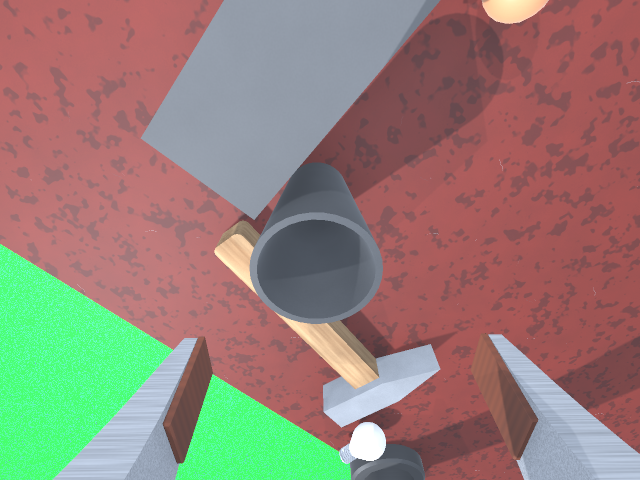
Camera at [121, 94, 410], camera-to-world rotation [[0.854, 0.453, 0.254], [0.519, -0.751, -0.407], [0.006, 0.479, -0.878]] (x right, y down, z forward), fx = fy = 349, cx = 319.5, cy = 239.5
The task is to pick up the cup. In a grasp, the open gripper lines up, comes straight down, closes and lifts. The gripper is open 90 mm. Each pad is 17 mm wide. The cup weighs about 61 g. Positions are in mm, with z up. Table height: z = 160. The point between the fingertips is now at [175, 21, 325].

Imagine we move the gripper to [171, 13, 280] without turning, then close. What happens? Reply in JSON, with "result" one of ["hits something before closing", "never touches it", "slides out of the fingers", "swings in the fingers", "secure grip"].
{"result": "never touches it"}

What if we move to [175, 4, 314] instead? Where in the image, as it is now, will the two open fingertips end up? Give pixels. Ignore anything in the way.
[199, 360] and [434, 358]

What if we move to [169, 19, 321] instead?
[193, 342] and [454, 339]

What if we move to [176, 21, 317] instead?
[217, 338] and [467, 335]

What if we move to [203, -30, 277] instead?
[245, 364] and [412, 362]

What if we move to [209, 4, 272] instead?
[286, 320] and [461, 318]
